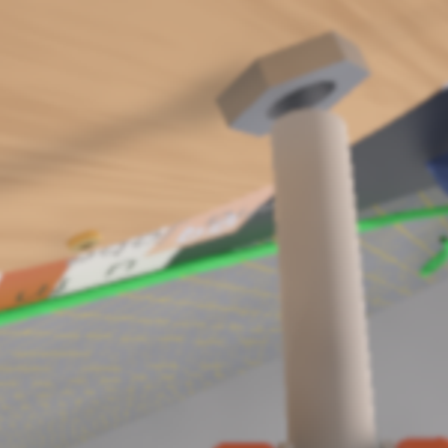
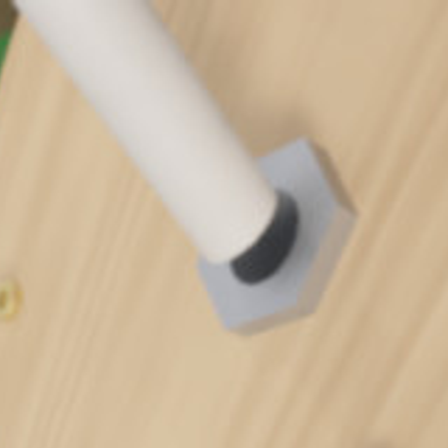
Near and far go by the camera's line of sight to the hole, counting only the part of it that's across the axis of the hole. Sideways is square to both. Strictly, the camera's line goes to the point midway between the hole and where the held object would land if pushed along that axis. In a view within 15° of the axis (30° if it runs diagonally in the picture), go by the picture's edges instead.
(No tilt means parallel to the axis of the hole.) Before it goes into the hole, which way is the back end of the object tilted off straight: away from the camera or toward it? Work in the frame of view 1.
The back end is tilted 19° toward the camera.
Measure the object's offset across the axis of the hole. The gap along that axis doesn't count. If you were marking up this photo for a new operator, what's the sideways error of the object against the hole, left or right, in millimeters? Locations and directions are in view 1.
Left, 0.6 mm
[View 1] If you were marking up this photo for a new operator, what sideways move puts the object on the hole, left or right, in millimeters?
Right, 0.6 mm
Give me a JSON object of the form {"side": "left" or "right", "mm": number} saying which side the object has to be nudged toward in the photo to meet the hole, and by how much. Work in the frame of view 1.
{"side": "right", "mm": 0.6}
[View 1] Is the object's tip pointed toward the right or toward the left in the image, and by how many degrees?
Toward the right, 17°
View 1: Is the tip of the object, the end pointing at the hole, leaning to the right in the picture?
Yes
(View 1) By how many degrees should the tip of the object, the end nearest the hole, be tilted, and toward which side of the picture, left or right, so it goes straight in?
17° to the left
